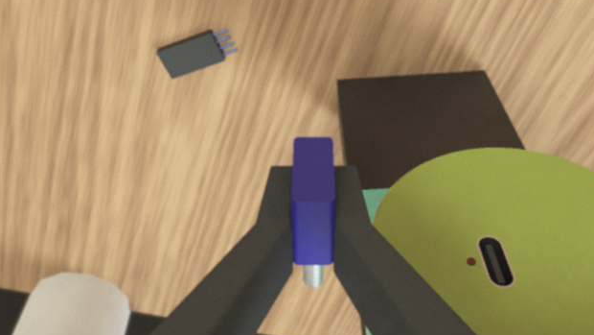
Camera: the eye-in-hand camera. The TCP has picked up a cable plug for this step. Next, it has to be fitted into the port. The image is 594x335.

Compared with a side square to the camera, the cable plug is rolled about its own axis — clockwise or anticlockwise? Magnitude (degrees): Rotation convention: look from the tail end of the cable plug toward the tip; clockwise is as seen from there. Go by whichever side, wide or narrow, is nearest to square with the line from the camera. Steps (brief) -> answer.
Across its tip, its midline runs from (303, 263) to (323, 263)
Square to the camera, that would run from (303, 263) to (323, 263)
So it's rolled about 0°
=> 0°

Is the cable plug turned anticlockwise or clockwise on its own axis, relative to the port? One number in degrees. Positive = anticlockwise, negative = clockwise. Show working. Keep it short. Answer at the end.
Across its tip, its midline runs from (303, 263) to (323, 263)
Matched to the port, that would run from (303, 263) to (323, 262)
So it's rolled about 2° clockwise
=> -2

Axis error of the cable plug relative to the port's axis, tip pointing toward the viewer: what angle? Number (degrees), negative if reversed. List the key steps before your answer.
If it were straight, the cable plug would be seen about 40° from end-on
It's seen about 38° from end-on
Its tail end leans 40 - 38 = 2° toward the viewer, so its tip points away from the viewer
=> -2

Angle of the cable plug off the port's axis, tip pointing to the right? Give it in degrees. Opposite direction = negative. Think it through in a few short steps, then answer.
Tip at (313, 263)
20 mm back along its center line: (313, 199)
If it were straight, that would be at (307, 196)
The difference has a component of 6.0 px to the right
At about 4.86 px/mm, that's 6.0 / 4.86 = 1.2 mm
Its tail end leans asin(1.2 / 20) = 3° that way, so its tip points to the left
=> -3
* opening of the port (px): (495, 260)
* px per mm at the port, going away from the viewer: 3.6
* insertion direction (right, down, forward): [0.06, 0.84, 0.54]
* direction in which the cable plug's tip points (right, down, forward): [0.00, 0.82, 0.57]

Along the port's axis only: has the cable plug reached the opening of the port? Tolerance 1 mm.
yes
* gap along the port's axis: 0.5 mm
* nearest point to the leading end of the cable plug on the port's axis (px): (495, 259)
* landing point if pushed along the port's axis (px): (313, 264)
